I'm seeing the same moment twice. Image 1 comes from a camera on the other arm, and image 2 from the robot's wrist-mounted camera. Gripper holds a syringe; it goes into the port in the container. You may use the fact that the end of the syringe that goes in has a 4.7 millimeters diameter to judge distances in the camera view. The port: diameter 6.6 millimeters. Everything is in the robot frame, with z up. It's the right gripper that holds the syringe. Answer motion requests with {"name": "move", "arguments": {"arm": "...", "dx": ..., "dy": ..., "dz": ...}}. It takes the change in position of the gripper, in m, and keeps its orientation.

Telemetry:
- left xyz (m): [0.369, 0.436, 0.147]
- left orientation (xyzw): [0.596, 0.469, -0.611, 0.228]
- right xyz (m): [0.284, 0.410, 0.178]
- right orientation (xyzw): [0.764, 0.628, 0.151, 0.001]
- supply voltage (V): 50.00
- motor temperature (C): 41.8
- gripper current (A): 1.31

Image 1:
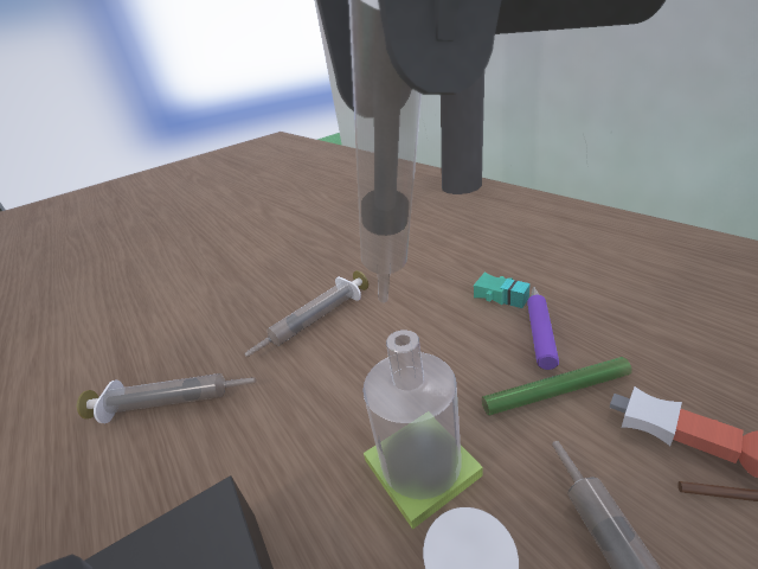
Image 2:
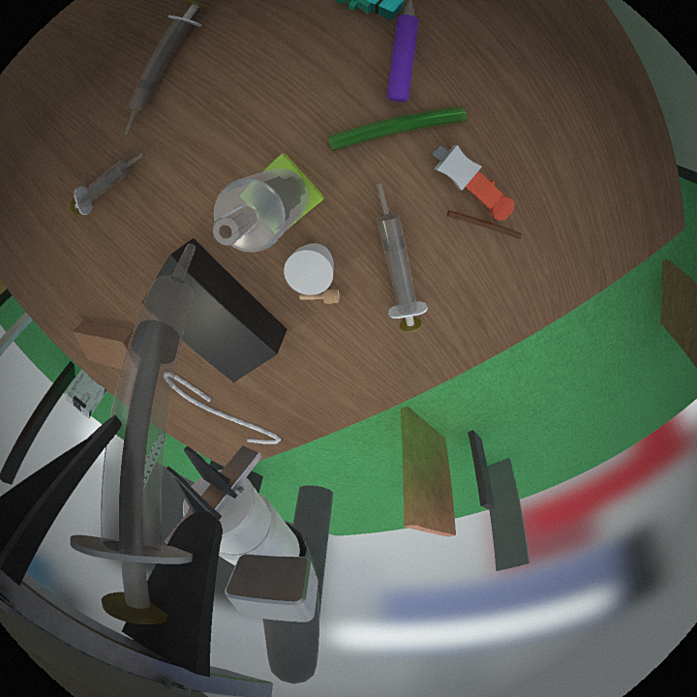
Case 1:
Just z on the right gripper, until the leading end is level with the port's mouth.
{"name": "move", "arguments": {"arm": "right", "dx": 0.000, "dy": 0.000, "dz": -0.020}}

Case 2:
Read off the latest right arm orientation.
[0.764, 0.628, 0.151, 0.001]
